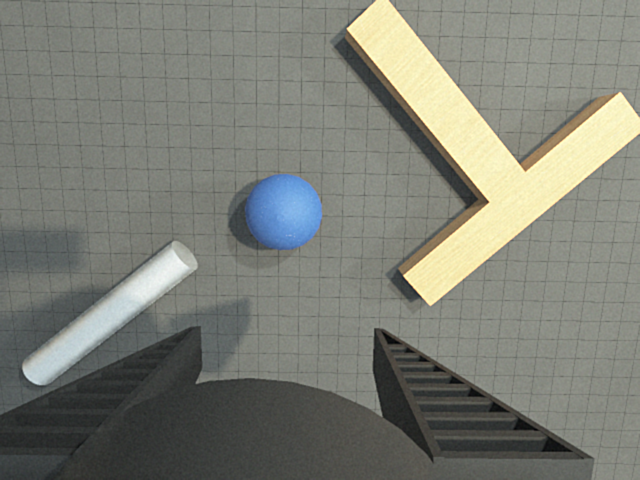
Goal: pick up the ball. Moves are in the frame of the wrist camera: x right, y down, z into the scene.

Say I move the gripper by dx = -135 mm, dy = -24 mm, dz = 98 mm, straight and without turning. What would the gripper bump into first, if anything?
Nothing
